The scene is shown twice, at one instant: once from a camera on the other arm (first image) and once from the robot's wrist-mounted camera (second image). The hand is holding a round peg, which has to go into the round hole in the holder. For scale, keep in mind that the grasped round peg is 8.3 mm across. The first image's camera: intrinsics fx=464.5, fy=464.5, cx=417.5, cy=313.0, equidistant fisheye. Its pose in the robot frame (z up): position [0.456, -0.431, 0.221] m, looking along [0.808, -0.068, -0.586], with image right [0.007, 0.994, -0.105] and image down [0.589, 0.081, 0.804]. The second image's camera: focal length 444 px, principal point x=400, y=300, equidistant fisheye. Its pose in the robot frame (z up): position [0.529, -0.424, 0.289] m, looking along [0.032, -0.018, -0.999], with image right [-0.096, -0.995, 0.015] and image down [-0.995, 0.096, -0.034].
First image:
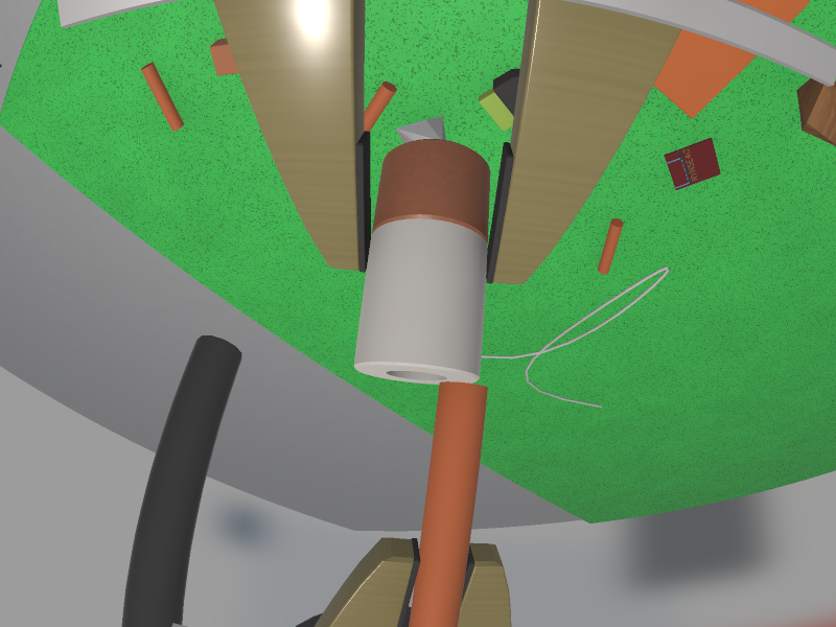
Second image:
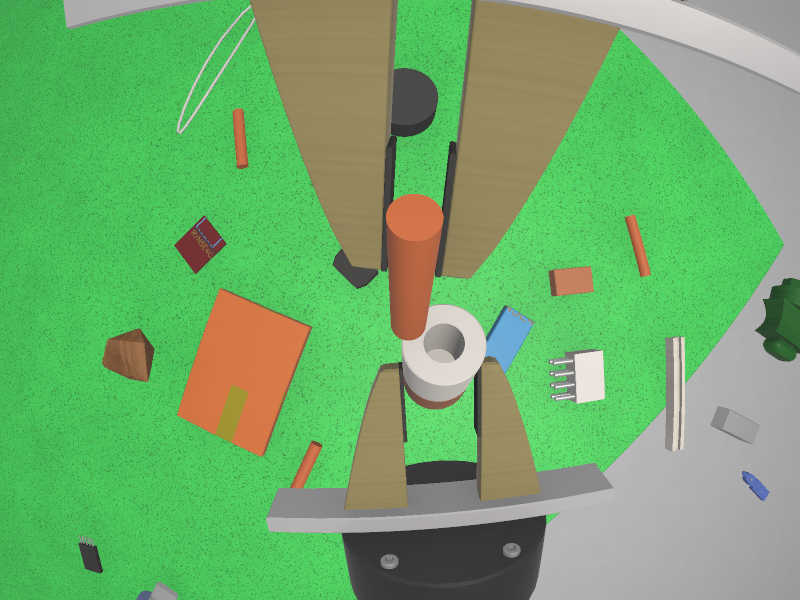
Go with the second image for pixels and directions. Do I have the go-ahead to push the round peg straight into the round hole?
Not yet. Move the round peg 0.009 m to the right and 0.004 m toward the viewer. Then push it straight in.
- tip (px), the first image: x=463, y=385
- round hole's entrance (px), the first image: x=416, y=375
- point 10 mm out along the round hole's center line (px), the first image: x=410, y=438
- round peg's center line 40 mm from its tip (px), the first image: x=435, y=610
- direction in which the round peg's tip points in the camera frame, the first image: [0.12, -0.96, 0.25]
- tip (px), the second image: x=408, y=323
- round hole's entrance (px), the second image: x=444, y=343
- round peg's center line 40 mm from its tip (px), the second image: x=413, y=234
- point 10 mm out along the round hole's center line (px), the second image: x=447, y=329
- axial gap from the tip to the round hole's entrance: 0.000 m
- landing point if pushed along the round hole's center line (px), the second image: x=408, y=324
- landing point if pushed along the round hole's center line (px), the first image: x=463, y=384
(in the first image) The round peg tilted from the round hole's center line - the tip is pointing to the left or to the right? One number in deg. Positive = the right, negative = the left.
1.4
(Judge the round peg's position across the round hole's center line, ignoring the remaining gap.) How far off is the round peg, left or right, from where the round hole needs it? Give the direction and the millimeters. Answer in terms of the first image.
8 mm right
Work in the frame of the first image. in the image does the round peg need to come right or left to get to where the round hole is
left
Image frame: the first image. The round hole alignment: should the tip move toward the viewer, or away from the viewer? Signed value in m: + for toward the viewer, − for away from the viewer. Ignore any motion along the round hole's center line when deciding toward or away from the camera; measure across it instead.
0.005
